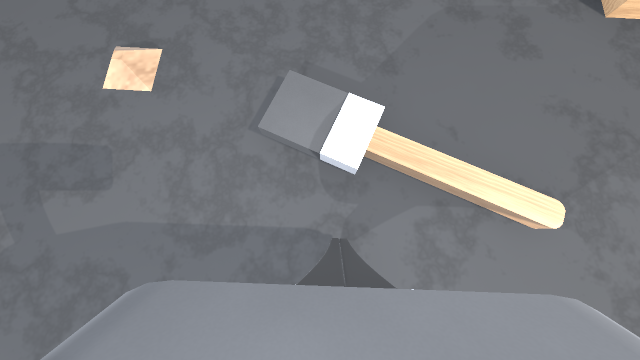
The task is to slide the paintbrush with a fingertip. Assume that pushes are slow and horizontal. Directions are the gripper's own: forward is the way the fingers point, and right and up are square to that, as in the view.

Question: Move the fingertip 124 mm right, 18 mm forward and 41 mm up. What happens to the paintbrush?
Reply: It slides, and turns counterclockwise by about 15° (seen from above).
